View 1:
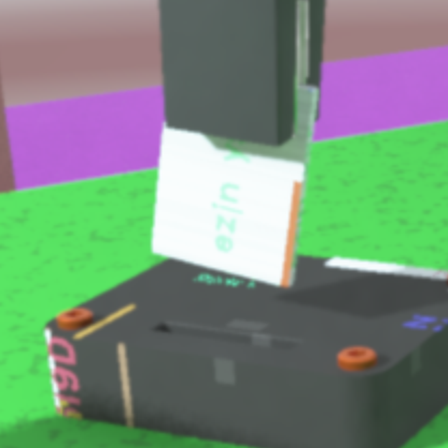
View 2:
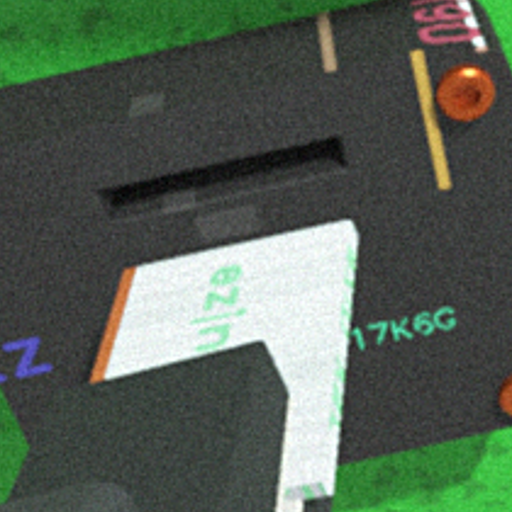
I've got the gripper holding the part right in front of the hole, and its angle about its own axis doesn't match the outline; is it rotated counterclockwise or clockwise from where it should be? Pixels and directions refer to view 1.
It's rotated 6° counterclockwise from where it should be.
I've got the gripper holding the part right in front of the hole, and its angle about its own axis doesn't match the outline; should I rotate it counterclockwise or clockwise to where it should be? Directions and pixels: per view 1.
Rotate it 6° clockwise.
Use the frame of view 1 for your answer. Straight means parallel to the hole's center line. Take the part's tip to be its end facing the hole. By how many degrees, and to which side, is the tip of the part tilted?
11° to the left
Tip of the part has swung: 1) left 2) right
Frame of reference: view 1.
1
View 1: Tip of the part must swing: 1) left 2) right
2
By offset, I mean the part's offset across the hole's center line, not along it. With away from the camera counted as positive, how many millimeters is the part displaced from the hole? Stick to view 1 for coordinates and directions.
3 mm
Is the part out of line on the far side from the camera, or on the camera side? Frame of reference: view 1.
On the far side from the camera, 3 mm.
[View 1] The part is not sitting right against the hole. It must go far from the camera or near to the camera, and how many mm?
Near to the camera, by 3 mm.
